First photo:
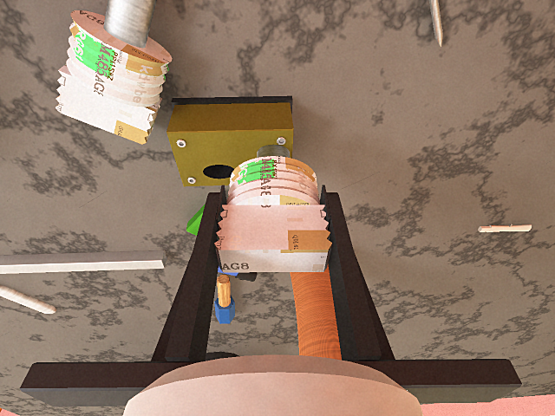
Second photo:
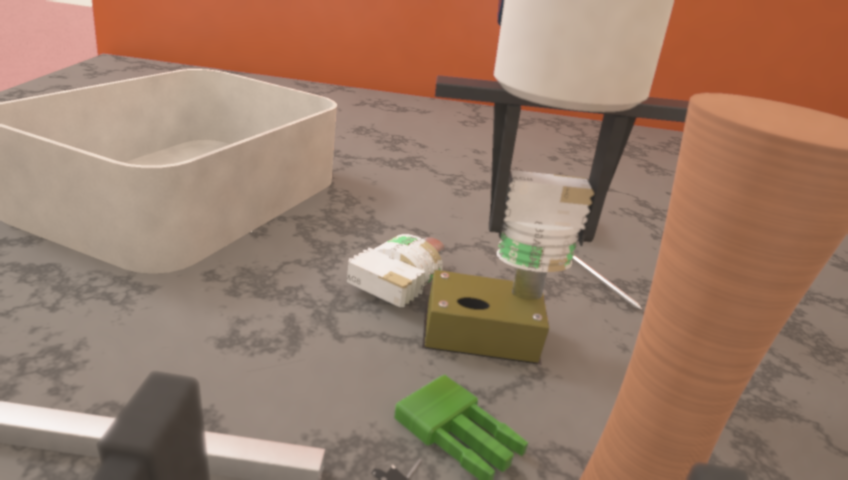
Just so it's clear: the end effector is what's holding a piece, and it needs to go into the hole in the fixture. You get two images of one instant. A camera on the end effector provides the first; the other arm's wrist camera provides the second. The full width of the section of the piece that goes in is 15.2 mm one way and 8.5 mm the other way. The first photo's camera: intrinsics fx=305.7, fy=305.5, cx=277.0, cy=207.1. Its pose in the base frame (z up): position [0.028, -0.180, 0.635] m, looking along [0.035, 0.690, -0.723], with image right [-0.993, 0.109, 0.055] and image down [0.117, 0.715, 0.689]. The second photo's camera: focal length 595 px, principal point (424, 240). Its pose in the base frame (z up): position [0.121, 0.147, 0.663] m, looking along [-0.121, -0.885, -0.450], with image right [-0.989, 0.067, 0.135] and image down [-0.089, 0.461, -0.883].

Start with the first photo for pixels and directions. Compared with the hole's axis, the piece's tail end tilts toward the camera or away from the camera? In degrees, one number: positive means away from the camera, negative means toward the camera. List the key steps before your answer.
If it were straight, the piece would be seen about 39° from end-on
It's seen about 35° from end-on
Its tail end leans 39 - 35 = 4° toward the camera, so its tip points away from the camera
So: -4

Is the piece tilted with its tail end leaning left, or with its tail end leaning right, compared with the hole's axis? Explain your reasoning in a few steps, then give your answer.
Tip at (273, 151)
50 mm back along its center line: (273, 232)
If it were straight, that would be at (279, 238)
The difference has a component of 7.0 px left
At about 2.75 px/mm, that's 7.0 / 2.75 = 2.5 mm
Its tail end leans asin(2.5 / 50) = 3° that way, so its tip points right
So: Left

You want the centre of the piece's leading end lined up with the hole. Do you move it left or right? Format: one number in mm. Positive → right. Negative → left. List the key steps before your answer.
Tip at (273, 151), hole at (219, 171)
Gap along the axis ≈ 0.6 mm
Pushed straight in, it lands at (273, 151)
Its miss has a component of 53.5 px right
Scale that way ≈ 2.07 px/mm
Offset = 53.5 / 2.07 = 25.8 mm
So: -25.8

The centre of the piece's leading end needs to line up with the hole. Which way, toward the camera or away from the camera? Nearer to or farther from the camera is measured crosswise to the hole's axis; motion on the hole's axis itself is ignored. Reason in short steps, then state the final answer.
The first photo: tip at (273, 151), hole at (219, 171)
The second photo: tip at (526, 294), hole at (473, 303)
Let g be the gap along the axis, d the offset away from the first photo's camera, and s the offset to the right in the first photo
s ≈ 25.9 mm
In the first photo it looks -12.5 mm out along the axis: 0.68 g + 0.73 d - 0.09 s = -12.5
In the second photo it looks 10.2 mm out along the axis: 0.8 g - 0.61 d + 0.04 s = 10.2
Solving: g = 0.5 mm, d = -14.4 mm
So: Away
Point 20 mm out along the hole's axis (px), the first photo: (216, 201)
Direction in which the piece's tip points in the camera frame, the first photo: [-0.01, -0.71, 0.71]
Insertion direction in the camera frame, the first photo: [-0.05, -0.76, 0.65]
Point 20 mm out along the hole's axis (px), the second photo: (480, 269)
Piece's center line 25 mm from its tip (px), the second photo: (535, 251)
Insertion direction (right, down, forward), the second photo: [-0.13, 0.84, 0.53]
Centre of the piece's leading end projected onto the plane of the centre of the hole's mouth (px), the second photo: (526, 295)
